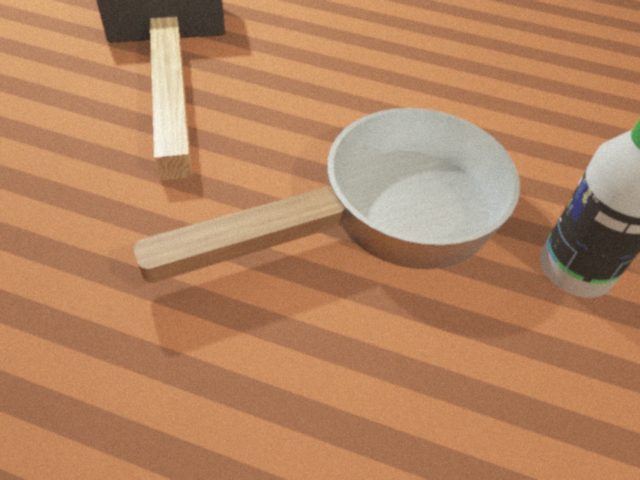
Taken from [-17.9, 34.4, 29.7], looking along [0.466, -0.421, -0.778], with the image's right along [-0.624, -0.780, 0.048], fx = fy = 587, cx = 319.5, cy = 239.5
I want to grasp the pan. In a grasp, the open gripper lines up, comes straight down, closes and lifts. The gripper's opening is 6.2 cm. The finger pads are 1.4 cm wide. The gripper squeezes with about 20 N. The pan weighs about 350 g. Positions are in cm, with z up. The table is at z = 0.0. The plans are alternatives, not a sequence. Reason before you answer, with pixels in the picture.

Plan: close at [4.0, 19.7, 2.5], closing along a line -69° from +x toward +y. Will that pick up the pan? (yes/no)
Open fingertips: [235, 215] and [289, 156]
Their height above the table: 2.5 cm
Way in: a finger hits the pan at [239, 217].
Answer: no

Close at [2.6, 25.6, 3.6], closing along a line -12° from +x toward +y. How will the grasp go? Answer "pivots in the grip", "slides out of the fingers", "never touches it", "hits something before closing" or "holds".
Open fingertips: [176, 194] and [212, 270]
Their height above the table: 3.6 cm
Way in: clear.
Between the pads: nothing. They close 0.5 cm short of it.
Answer: never touches it
